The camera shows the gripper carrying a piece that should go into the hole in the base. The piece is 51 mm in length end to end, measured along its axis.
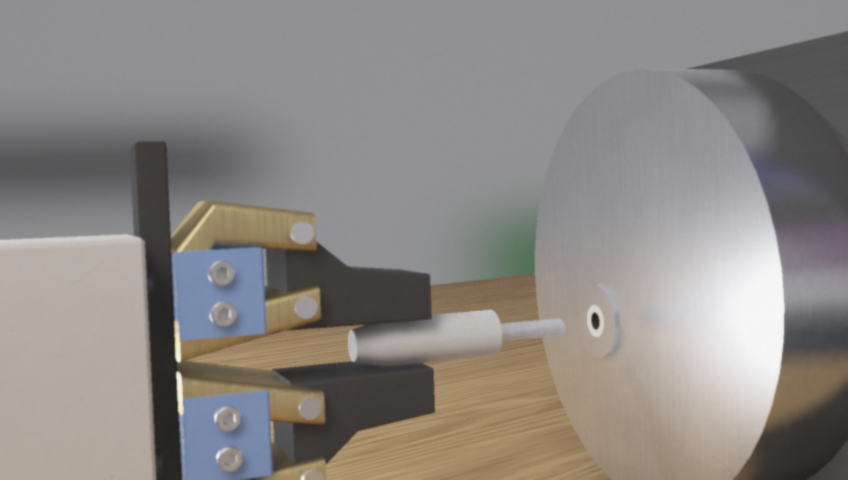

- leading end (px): (562, 326)
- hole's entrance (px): (595, 321)
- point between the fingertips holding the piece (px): (416, 338)
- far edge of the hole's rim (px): (590, 321)
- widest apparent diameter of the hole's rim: 18 px
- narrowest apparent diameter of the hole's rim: 9 px
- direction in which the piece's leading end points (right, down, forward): [0.94, -0.05, 0.35]

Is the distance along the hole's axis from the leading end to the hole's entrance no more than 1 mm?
no
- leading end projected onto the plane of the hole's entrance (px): (601, 323)

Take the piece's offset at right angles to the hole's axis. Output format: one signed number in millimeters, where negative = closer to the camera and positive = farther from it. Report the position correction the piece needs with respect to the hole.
3

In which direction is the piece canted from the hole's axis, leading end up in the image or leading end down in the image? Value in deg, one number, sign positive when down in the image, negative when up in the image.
0
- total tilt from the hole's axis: 0°
